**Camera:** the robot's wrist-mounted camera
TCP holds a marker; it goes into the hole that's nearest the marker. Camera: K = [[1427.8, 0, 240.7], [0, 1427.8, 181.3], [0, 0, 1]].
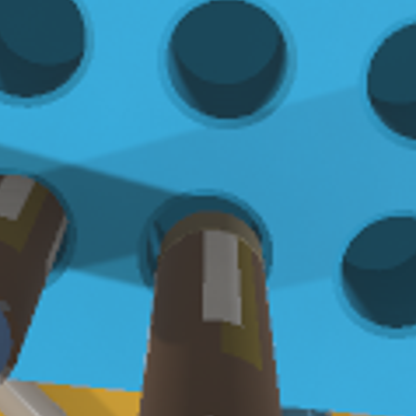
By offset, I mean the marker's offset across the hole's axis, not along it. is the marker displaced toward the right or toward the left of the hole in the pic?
toward the right
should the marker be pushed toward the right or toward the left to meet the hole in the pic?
toward the left
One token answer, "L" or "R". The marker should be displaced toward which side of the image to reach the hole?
L
